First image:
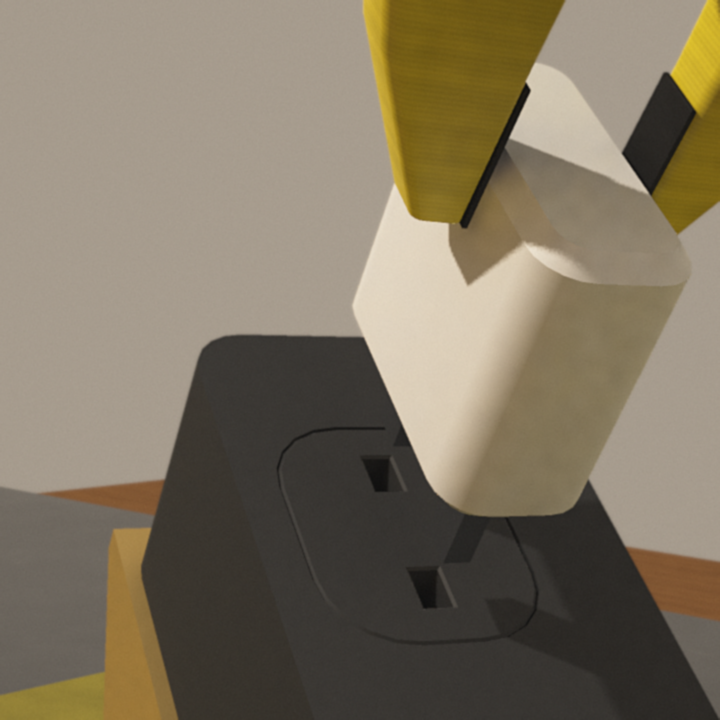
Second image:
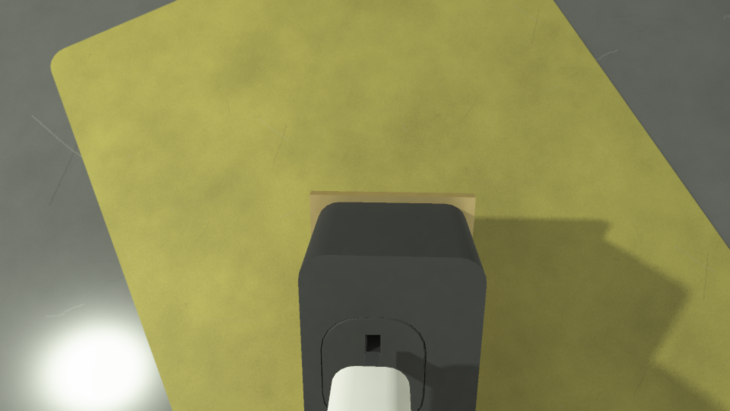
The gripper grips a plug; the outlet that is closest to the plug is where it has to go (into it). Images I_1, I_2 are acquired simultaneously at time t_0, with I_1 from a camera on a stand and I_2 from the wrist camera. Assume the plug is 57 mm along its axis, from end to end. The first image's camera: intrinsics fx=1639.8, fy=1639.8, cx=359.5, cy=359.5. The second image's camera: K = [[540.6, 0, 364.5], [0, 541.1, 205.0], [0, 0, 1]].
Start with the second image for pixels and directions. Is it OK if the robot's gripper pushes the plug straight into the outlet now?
Yes. It's lined up and straight, so guide it straight in.

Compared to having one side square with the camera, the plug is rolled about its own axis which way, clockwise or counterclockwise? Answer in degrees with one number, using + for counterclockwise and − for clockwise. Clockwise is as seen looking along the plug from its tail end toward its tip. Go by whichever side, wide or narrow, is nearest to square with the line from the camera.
2.0
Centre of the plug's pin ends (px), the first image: [422, 488]
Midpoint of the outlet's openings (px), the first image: [406, 528]
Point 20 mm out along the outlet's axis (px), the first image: [449, 424]
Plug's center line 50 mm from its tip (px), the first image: [543, 195]
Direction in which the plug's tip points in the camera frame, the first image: [-0.27, 0.75, 0.61]
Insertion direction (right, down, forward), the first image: [-0.27, 0.75, 0.60]
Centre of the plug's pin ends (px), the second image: [372, 389]
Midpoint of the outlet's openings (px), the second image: [373, 373]
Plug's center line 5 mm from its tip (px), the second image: [371, 400]
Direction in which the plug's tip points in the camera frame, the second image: [0.05, -0.36, 0.93]
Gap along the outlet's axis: 7.7 mm
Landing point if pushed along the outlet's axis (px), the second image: [373, 373]
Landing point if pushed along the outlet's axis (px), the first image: [406, 527]
